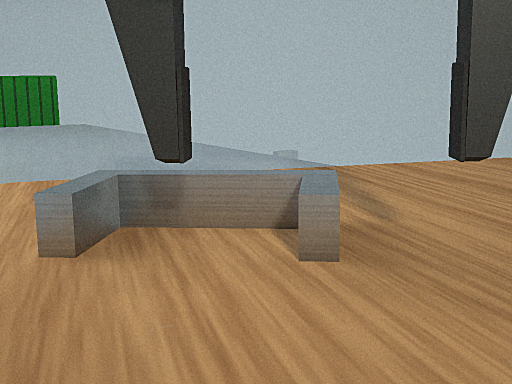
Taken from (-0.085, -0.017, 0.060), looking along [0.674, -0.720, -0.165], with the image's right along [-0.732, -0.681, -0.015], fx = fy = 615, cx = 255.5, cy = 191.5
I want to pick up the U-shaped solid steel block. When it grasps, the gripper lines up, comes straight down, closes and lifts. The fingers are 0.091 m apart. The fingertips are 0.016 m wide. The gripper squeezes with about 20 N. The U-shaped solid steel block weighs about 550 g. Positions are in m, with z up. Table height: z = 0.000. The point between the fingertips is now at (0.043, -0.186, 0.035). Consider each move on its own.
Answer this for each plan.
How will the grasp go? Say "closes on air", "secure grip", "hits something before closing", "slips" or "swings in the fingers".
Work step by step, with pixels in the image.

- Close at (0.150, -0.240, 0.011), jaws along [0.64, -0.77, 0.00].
Open fingertips: (206, 198) and (227, 172)
Their height above the table: 0.011 m
Way in: a finger hits the U-shaped solid steel block at (222, 172).
Answer: hits something before closing

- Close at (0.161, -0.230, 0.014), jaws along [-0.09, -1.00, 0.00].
Open fingertips: (114, 187) and (254, 169)
Their height above the table: 0.014 m
Way in: a finger hits the U-shaped solid steel block at (106, 170).
Answer: hits something before closing

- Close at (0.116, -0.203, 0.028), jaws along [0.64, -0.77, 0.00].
Open fingertips: (195, 176) and (222, 151)
Their height above the table: 0.028 m
Way in: clear.
Between the pads: nothing. They close 0.004 m short of it.
Answer: closes on air

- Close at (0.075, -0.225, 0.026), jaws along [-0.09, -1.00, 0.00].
Open fingertips: (232, 180) and (379, 159)
Their height above the table: 0.026 m
Way in: clear.
Between the pads: nothing. They close 0.002 m short of it.
Answer: closes on air
